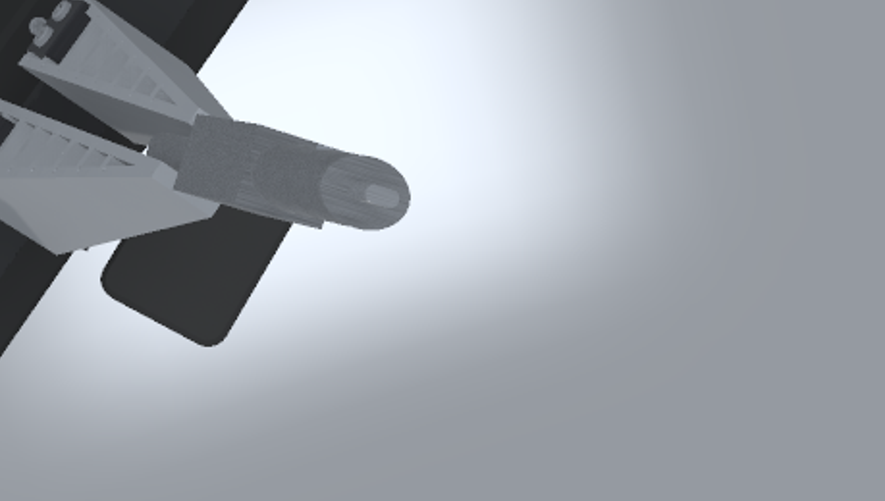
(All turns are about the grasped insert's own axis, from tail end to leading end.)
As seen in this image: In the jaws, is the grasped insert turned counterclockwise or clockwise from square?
counterclockwise
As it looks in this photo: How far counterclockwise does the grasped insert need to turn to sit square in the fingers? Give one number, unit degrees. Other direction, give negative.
-16.7
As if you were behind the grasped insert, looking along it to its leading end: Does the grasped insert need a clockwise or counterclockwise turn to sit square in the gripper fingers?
counterclockwise
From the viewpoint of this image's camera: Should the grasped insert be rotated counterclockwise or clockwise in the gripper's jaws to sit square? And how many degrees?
16.7° clockwise
